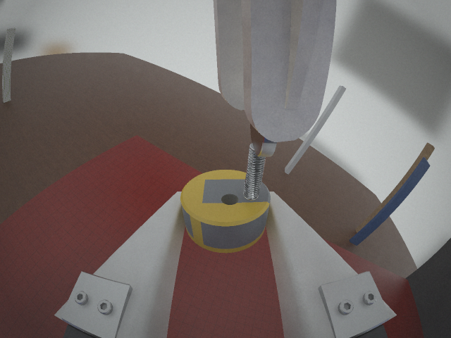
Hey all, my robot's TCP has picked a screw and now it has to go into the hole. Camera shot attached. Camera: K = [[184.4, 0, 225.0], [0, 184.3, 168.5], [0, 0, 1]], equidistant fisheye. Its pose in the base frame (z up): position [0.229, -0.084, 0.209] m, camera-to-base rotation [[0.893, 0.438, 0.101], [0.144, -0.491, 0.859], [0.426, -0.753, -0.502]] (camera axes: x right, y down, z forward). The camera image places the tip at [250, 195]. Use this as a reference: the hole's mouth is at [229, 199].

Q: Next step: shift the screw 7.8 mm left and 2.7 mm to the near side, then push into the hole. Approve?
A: No. Swing the screw's tail end 3 degrees left and 7 degrees to the far side, pivoting on its tip. Then make that move, and slide it straight in.
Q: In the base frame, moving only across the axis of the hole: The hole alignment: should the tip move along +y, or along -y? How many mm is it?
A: -y, 3.0 mm
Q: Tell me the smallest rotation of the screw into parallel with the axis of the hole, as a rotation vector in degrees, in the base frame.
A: [-6, -3, -3]
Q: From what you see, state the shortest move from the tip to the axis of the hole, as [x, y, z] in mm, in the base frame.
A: [-7.0, -3.0, -3.3]
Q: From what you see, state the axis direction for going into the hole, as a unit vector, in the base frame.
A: [0.43, 0.00, -0.90]
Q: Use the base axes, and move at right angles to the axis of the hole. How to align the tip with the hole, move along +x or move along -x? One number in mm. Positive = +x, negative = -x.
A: -7.0
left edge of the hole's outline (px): [221, 198]
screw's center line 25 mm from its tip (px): [260, 136]
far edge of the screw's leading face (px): [250, 189]
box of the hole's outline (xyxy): [221, 194, 238, 204]
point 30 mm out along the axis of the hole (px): [231, 119]
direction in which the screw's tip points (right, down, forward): [-0.04, 0.80, 0.60]
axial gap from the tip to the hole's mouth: 0.5 mm
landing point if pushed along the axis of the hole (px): [250, 196]
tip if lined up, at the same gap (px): [229, 198]
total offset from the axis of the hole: 8.3 mm
